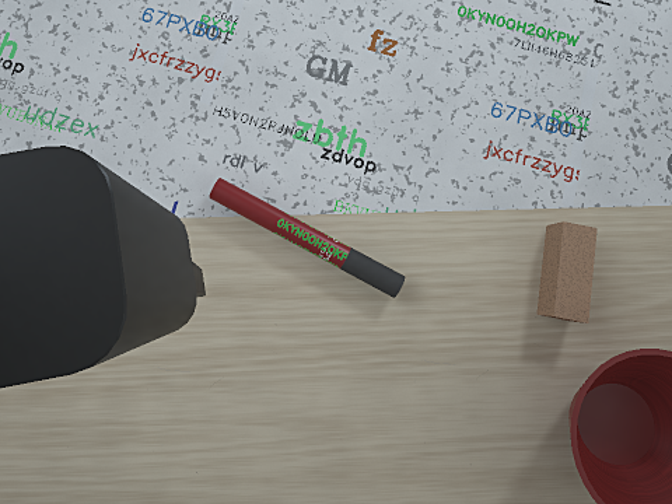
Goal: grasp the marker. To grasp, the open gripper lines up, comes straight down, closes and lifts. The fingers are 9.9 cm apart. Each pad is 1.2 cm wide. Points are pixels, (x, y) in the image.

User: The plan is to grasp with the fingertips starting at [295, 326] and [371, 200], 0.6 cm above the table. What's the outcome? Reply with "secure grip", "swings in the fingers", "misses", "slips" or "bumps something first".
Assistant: secure grip
